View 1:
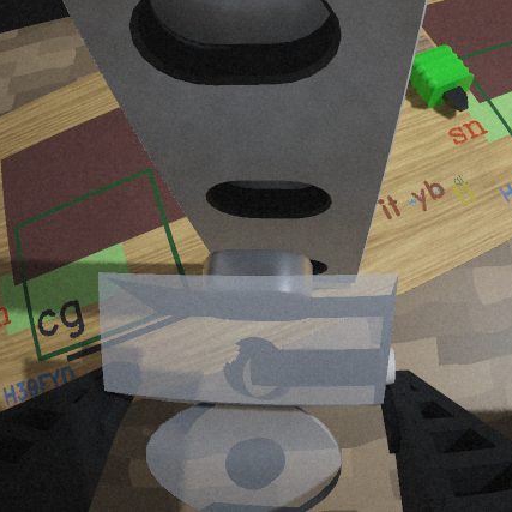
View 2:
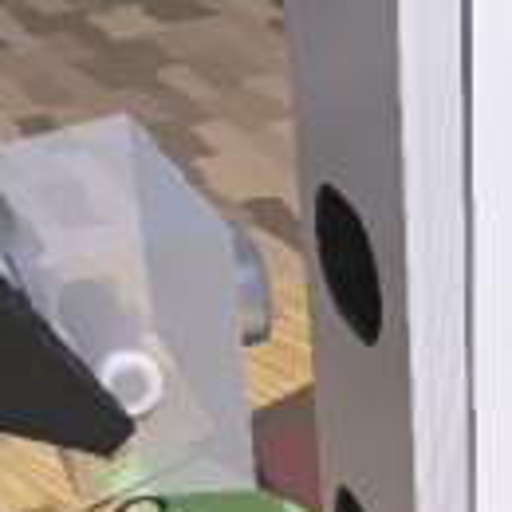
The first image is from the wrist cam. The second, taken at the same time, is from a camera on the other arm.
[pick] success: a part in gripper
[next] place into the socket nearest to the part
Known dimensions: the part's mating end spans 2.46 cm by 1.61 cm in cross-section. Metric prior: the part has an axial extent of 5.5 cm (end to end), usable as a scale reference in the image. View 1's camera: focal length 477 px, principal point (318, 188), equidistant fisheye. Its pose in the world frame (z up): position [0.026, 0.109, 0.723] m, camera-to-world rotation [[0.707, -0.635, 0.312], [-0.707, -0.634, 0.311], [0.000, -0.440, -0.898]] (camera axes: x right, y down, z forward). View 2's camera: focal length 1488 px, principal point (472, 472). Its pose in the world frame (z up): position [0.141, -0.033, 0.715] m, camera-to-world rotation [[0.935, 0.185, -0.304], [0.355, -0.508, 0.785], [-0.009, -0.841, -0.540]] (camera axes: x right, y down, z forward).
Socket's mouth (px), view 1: (268, 201)
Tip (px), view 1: (257, 261)
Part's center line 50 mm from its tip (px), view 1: (250, 488)
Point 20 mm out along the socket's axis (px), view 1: (263, 283)
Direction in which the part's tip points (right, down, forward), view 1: [0.00, -0.89, 0.46]
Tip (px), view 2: (248, 278)
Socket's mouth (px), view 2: (346, 264)
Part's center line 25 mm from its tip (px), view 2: (76, 306)
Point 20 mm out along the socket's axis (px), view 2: (216, 288)
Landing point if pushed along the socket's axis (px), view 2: (343, 260)
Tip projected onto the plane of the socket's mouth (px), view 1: (261, 201)
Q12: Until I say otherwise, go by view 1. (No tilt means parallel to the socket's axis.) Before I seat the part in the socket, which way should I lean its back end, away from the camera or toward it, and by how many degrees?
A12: Away from the camera, by 2 degrees.
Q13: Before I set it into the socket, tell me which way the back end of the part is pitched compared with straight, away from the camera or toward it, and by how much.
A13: Toward the camera by 2°
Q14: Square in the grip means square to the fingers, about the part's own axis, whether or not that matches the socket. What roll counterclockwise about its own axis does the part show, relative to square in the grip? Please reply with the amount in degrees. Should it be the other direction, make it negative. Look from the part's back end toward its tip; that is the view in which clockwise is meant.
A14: 3
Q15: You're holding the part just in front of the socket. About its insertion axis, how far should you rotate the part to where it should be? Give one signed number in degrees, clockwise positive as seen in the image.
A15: +3°
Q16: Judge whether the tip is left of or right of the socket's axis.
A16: Left
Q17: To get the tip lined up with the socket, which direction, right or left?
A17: Right
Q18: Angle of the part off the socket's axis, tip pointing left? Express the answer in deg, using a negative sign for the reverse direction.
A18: 0
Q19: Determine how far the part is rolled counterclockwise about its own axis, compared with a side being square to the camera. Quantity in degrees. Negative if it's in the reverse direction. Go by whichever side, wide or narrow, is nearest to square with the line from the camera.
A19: 11
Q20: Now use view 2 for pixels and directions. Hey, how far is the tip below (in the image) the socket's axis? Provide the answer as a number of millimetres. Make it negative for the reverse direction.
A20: -0.7
